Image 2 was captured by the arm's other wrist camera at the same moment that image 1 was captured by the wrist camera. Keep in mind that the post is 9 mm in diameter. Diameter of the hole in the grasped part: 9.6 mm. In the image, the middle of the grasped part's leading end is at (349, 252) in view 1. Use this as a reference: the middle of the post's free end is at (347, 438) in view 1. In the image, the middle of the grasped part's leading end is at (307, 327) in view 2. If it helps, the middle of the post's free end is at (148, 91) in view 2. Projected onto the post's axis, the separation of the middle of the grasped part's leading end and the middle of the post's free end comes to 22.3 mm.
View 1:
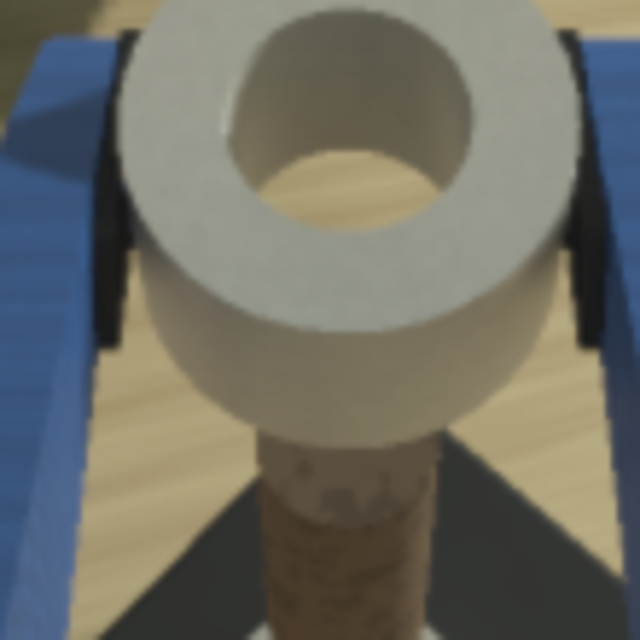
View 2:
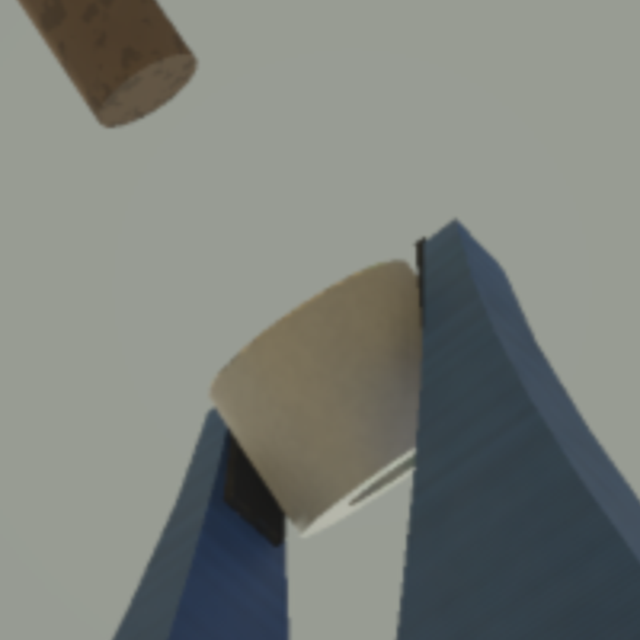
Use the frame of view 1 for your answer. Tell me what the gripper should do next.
It's lined up and straight, so slide it straight on.
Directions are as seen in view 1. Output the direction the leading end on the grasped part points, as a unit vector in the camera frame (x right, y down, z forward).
[0.00, 0.49, 0.87]
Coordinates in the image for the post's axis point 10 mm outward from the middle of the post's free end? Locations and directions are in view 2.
(218, 195)
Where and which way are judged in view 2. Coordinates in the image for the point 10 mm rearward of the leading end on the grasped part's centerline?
(383, 439)
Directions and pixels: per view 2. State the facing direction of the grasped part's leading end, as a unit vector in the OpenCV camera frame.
[-0.56, -0.81, 0.19]
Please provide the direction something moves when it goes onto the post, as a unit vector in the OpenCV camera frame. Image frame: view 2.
[-0.56, -0.81, 0.19]
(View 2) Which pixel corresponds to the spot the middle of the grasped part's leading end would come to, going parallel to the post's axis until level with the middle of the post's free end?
(147, 91)
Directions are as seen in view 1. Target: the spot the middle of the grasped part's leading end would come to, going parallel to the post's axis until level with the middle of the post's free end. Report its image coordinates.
(347, 441)
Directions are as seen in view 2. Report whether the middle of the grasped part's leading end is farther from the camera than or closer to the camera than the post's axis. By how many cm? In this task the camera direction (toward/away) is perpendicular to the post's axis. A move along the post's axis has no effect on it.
0.01 cm closer
